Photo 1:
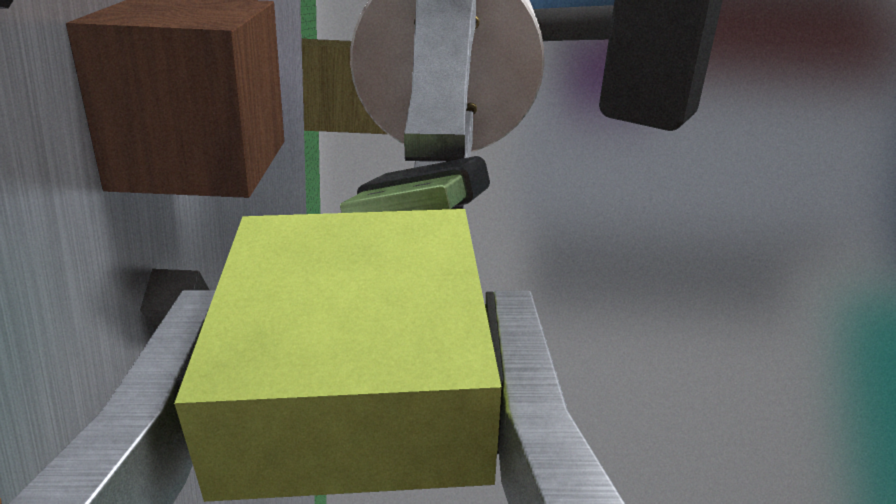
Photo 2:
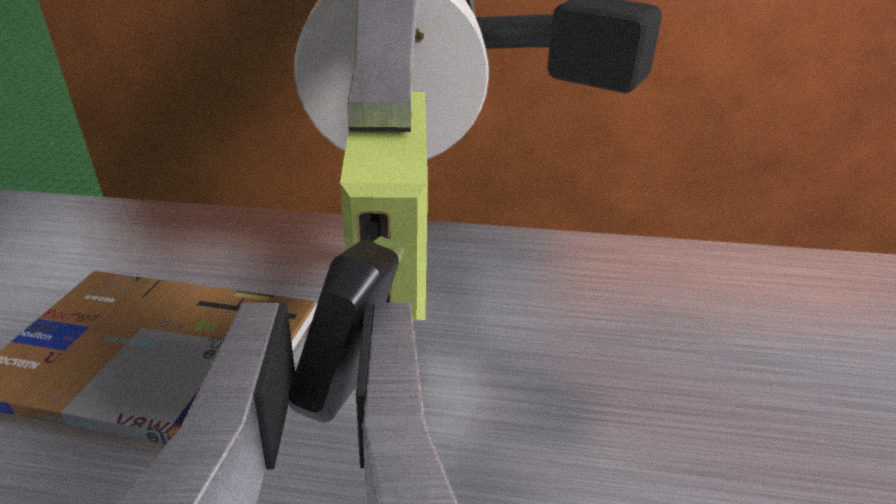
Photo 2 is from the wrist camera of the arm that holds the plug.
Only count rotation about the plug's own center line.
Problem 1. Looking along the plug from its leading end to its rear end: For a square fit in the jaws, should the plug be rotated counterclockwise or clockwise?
clockwise
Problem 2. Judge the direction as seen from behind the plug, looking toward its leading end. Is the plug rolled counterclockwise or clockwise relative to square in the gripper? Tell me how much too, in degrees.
clockwise, 19.1°
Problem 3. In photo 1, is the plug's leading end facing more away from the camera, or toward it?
toward
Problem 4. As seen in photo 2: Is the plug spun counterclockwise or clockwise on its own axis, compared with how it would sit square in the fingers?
clockwise
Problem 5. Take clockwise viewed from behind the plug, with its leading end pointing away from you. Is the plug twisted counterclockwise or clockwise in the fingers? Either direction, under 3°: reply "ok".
clockwise
